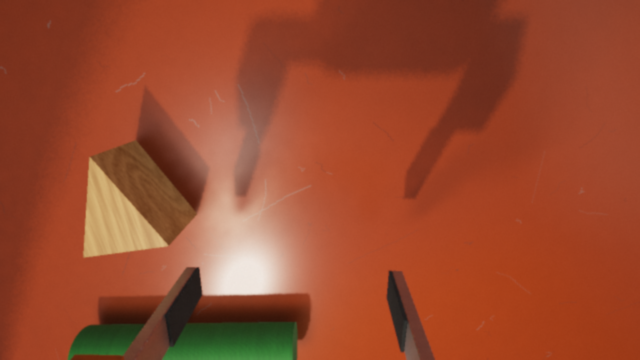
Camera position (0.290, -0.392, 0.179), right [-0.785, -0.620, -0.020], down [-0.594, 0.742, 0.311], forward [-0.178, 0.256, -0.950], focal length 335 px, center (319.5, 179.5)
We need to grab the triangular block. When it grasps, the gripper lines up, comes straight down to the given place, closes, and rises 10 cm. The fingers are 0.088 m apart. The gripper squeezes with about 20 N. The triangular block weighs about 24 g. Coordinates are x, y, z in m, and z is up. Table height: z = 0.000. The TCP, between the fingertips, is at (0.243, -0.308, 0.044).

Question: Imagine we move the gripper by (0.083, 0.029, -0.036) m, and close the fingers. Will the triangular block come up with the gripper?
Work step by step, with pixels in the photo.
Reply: Open fingertips: (69, 196) and (227, 198)
Their height above the table: 0.009 m
Way in: clear.
The fingers overlap it by 0.029 m from their tips.
Width at the pads: 0.034 m
Once gripped, the pads press on it about 25° from head-on.
Weight: about 24 g
Center of mass: (136, 206), 0.002 m horizontally from the middle of where it's gripped
The pads can hold that.
Answer: Yes.

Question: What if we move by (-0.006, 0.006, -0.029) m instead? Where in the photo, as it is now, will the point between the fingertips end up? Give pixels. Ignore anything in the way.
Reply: (301, 264)

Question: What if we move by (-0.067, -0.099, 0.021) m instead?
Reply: (589, 236)

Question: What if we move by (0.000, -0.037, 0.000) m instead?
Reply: (343, 227)

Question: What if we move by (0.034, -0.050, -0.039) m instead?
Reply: (305, 139)

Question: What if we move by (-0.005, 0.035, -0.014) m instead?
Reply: (265, 315)

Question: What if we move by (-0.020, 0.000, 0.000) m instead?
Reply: (327, 305)

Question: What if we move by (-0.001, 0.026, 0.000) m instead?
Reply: (264, 319)

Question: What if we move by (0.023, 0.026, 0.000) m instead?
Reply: (221, 292)
